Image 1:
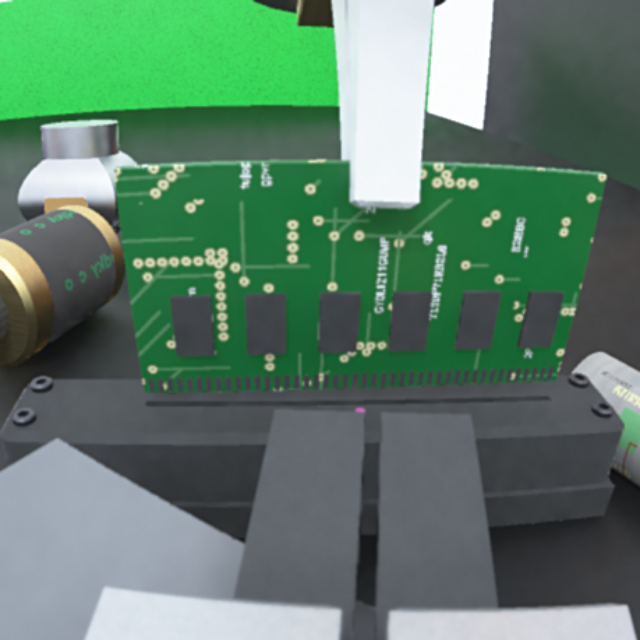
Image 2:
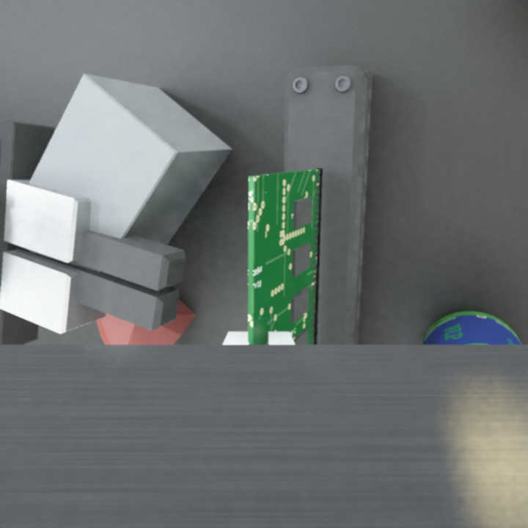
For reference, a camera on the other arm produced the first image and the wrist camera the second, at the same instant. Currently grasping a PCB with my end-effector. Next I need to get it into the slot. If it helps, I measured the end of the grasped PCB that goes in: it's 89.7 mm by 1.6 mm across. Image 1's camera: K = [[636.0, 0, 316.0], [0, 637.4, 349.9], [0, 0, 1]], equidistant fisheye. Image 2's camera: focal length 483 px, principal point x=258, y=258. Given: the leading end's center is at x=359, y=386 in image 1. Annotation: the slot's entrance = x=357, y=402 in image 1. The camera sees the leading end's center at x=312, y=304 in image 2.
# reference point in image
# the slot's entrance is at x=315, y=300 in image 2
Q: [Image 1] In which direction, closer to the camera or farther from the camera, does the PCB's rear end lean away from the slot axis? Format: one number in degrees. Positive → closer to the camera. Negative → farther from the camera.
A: 7
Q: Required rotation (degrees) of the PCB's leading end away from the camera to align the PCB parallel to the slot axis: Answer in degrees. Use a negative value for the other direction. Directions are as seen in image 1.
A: -7
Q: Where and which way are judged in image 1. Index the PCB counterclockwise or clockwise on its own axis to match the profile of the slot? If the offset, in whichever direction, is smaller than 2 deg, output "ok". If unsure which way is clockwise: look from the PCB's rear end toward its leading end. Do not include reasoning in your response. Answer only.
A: ok
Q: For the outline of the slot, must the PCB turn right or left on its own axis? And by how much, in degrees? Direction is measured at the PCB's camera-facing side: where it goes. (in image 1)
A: 0 deg
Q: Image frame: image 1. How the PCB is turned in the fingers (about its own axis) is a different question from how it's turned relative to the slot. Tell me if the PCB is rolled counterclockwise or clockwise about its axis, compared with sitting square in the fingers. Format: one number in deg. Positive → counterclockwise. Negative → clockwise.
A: -1
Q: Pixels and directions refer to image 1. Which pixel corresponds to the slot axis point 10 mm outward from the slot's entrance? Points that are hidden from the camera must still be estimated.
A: x=361, y=361
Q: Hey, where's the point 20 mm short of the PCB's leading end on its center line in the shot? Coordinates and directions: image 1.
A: x=365, y=303
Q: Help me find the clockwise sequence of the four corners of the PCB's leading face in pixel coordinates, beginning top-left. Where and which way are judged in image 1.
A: x=156, y=389, x=544, y=377, x=547, y=381, x=155, y=394
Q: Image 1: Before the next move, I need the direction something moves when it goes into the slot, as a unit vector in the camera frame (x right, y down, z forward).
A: [-0.04, 0.89, 0.46]
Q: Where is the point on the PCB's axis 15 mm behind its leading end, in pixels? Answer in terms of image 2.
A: x=297, y=318
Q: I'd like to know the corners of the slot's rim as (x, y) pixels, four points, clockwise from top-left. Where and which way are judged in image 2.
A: x=316, y=173, x=322, y=174, x=314, y=413, x=309, y=412
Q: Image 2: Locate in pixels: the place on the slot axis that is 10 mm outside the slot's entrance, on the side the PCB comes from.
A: x=309, y=310
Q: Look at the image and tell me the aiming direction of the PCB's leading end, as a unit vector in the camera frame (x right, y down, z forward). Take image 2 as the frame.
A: [0.42, -0.20, 0.89]
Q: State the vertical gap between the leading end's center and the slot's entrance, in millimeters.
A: 4.0
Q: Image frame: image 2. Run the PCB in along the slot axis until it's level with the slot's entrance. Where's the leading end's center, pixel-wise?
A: x=315, y=300
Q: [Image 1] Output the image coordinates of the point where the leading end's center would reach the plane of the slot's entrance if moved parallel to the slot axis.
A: x=357, y=402
